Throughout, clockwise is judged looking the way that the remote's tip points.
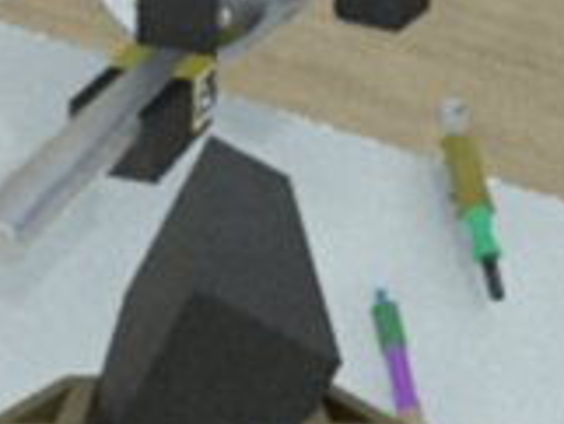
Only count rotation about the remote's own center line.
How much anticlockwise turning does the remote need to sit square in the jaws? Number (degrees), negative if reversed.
+28
